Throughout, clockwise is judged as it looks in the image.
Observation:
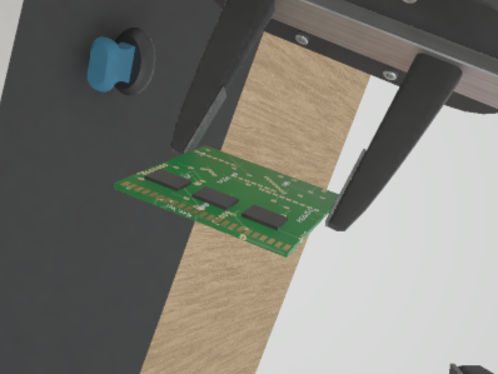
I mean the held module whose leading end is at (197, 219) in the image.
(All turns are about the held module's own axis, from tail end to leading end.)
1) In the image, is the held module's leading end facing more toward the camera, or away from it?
Toward

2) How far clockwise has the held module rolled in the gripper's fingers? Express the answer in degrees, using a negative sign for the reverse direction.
-5
